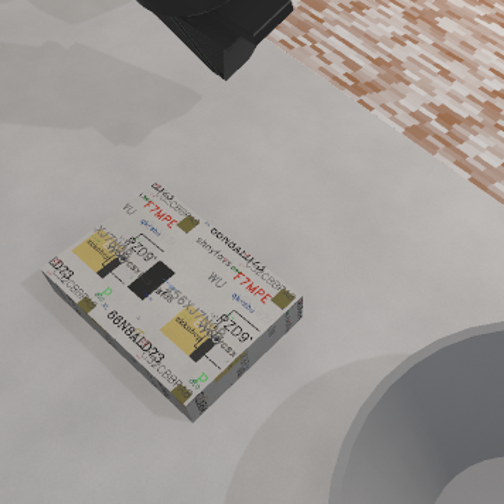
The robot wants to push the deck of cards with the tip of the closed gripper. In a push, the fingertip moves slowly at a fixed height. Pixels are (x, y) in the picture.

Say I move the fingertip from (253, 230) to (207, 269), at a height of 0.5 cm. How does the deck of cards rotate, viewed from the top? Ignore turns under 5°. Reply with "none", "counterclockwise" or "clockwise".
none
